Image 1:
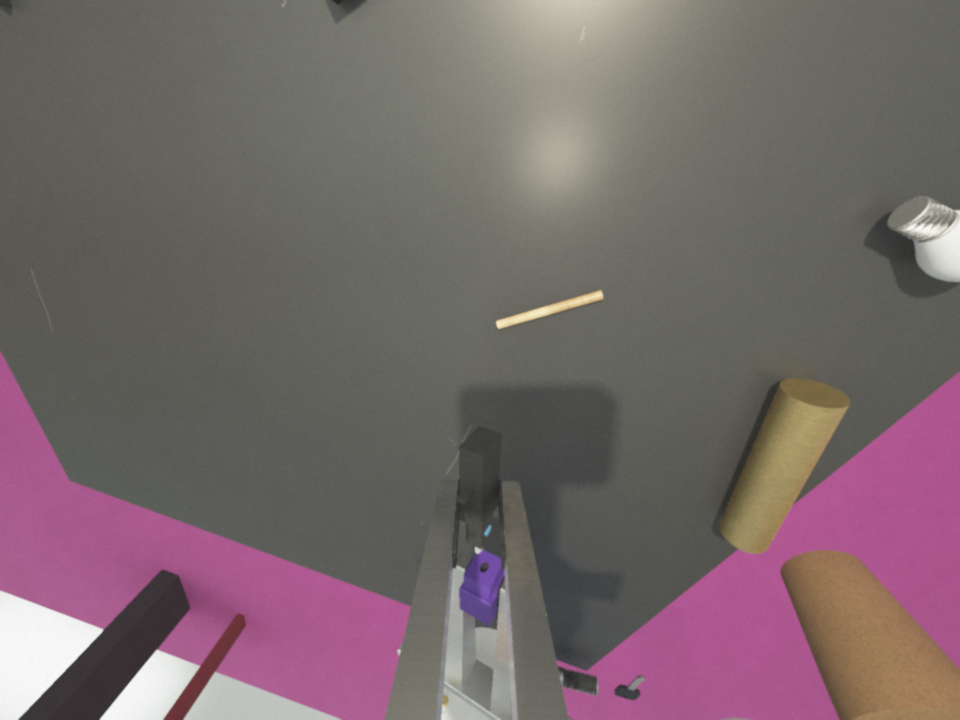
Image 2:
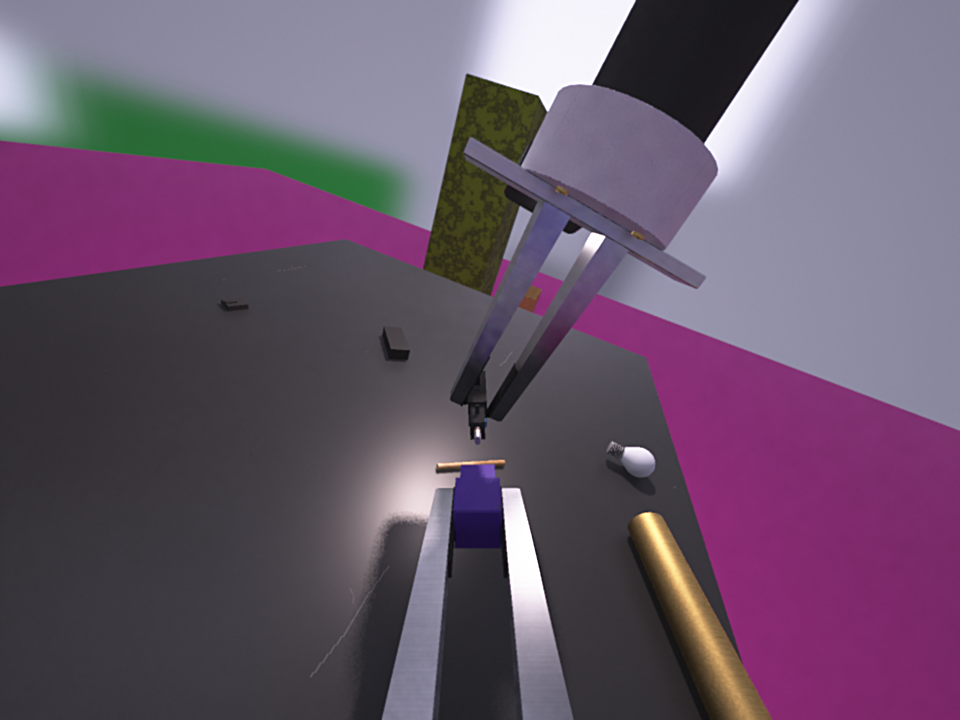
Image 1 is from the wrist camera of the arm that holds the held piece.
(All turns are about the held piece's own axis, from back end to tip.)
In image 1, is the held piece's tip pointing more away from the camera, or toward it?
away
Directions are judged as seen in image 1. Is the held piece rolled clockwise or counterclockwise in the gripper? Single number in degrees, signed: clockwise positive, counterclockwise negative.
28
